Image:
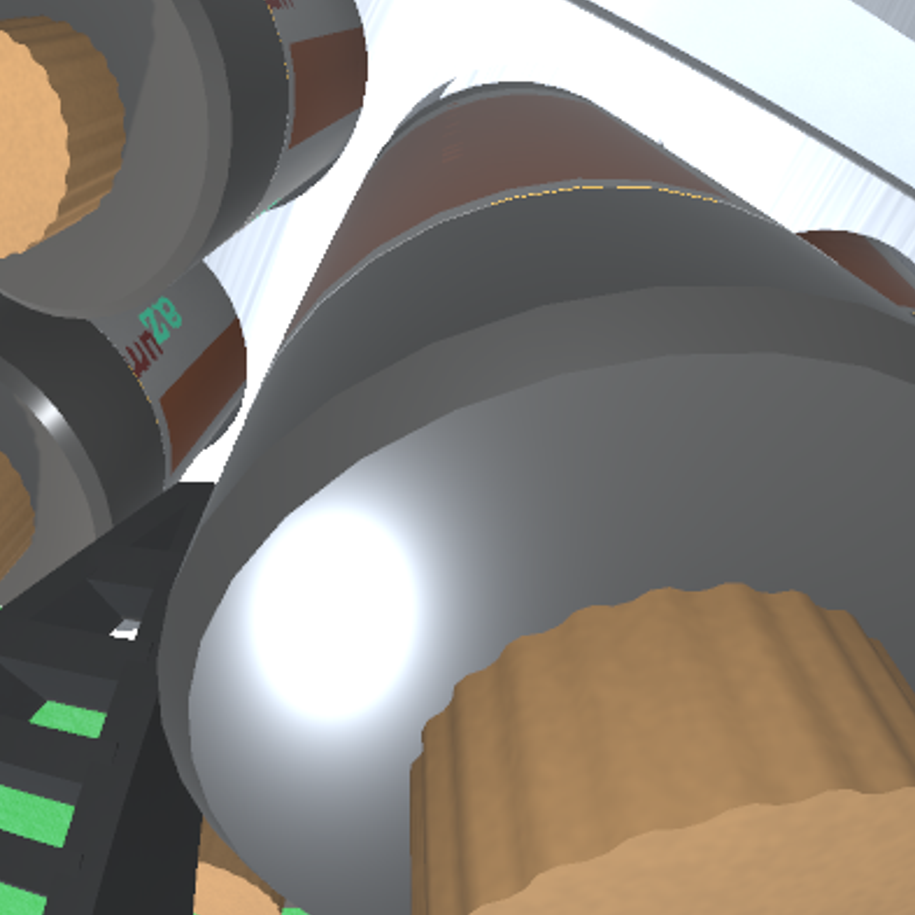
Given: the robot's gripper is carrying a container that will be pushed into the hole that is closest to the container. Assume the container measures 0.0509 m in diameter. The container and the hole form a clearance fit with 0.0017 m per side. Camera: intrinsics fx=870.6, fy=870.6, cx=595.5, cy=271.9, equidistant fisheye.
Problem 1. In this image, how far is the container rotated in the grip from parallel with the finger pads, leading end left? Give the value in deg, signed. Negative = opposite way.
9
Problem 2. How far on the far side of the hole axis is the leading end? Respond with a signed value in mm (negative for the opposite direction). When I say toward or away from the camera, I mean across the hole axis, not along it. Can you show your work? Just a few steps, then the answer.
Leading end at (512, 239), hole at (524, 220)
Gap along the axis ≈ 11.0 mm
Pushed straight in, it lands at (518, 221)
Its miss has a component of 2.0 px farther from the camera
Scale that way ≈ 5.59 px/mm
Offset = 2.0 / 5.59 = 0.4 mm
=> 0.4
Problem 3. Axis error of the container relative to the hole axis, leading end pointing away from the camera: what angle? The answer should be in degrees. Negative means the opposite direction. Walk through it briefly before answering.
Leading end at (512, 239)
50 mm back along its center line: (545, 360)
If it were straight, that would be at (469, 378)
The difference has a component of 35.2 px closer to the camera
At about 8.49 px/mm, that's 35.2 / 8.49 = 4.1 mm
Its rear end leans asin(4.1 / 50) = 5° that way, so its leading end points farther from the camera
=> 5
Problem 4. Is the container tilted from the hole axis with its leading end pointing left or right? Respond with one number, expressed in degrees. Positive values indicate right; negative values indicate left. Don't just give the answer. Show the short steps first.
Leading end at (512, 239)
50 mm back along its center line: (545, 360)
If it were straight, that would be at (469, 378)
The difference has a component of 66.9 px right
At about 9.48 px/mm, that's 66.9 / 9.48 = 7.1 mm
Its rear end leans asin(7.1 / 50) = 8° that way, so its leading end points left
=> -8
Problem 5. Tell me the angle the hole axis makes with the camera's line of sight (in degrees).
16°
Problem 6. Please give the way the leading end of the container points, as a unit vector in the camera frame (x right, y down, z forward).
[-0.16, -0.29, 0.94]
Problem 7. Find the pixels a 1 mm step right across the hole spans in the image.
5.8
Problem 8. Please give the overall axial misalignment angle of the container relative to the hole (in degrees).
9°
